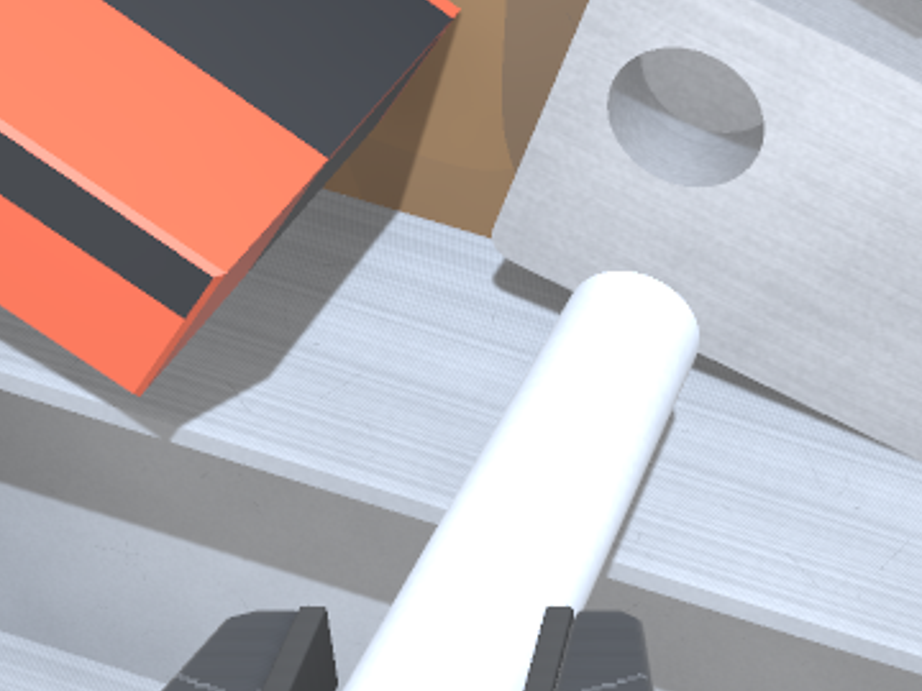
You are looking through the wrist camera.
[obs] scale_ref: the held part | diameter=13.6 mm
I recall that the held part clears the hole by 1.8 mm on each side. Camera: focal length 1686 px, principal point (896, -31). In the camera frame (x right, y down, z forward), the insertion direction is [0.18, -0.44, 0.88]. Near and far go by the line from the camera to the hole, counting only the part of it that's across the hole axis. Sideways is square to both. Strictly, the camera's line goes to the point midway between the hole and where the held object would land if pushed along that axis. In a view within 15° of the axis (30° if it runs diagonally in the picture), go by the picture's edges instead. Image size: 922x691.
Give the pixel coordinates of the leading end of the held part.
(632, 328)
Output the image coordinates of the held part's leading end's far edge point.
(607, 374)
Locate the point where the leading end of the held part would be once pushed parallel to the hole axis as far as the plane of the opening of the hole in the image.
(691, 212)
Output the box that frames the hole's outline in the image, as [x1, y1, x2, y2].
[607, 47, 764, 187]
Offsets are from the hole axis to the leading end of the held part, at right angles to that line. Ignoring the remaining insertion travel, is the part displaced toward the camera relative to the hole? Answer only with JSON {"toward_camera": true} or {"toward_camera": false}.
{"toward_camera": false}
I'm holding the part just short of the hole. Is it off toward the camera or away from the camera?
It's off away from the camera.
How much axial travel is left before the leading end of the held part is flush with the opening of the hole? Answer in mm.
20.0 mm
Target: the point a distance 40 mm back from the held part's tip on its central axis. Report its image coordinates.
(468, 649)
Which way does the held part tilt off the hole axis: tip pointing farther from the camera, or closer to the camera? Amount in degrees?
Farther, 1.2°
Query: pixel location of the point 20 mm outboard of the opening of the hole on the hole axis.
(623, 228)
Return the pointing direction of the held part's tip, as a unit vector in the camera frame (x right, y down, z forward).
[0.17, -0.42, 0.89]
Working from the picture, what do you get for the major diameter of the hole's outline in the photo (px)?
163 px
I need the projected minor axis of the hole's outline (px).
132 px
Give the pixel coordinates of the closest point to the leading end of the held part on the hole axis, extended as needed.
(623, 228)
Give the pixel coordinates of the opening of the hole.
(685, 118)
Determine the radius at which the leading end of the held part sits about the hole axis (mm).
11.9 mm
